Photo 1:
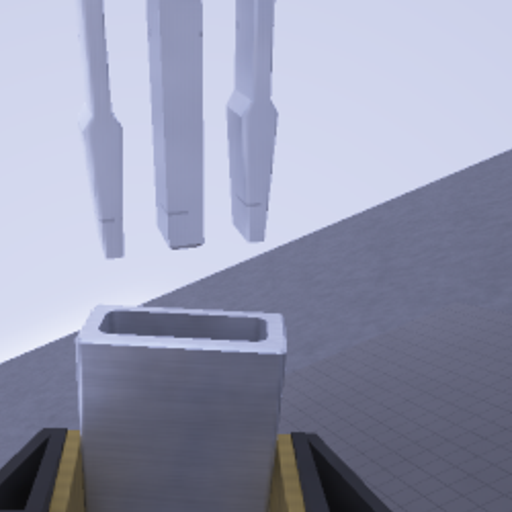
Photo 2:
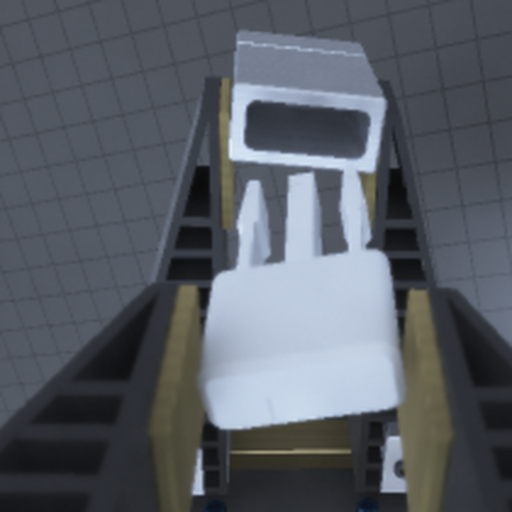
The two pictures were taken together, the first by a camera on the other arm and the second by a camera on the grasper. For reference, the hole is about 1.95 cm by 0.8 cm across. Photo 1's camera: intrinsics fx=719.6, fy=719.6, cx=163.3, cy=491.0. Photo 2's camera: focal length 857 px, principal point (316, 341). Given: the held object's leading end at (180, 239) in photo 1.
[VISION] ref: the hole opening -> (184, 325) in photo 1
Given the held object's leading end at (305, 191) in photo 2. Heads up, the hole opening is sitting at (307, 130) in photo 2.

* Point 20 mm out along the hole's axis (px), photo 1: (189, 136)
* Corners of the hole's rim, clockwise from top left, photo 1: (107, 309), (267, 317), (268, 342), (95, 333)
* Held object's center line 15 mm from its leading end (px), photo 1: (175, 71)
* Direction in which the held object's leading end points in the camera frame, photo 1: [0.04, 0.78, 0.63]
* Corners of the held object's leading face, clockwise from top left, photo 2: (247, 181), (355, 163), (361, 202), (256, 218)
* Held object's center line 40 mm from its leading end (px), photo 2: (302, 360)
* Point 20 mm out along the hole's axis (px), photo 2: (314, 177)
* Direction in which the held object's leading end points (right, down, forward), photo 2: [0.00, -0.61, 0.79]
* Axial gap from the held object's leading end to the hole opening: 11.2 mm
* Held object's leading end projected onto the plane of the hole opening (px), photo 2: (301, 165)
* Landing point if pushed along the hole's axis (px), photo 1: (177, 343)
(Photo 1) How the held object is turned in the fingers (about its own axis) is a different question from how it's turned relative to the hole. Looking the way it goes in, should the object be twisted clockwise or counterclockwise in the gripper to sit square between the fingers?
It should be twisted clockwise in the gripper.
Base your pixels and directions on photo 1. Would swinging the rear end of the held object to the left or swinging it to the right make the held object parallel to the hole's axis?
Right
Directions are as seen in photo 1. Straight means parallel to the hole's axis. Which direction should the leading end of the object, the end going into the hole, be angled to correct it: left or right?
left
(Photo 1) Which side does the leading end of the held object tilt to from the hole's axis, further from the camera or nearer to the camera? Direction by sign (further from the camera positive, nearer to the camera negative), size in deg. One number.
6
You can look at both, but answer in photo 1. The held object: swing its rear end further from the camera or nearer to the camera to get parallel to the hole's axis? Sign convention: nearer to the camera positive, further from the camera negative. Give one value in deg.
-6
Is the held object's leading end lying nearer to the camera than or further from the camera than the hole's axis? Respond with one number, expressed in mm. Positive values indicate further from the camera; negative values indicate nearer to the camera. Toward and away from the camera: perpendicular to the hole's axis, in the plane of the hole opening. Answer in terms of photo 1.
-5.6
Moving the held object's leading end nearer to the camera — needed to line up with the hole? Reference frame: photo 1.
No
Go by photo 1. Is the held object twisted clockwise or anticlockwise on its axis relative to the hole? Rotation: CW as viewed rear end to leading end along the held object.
Anticlockwise
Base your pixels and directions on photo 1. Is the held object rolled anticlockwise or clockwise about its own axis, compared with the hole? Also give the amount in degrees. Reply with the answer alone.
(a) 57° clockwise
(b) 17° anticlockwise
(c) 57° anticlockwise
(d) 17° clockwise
b
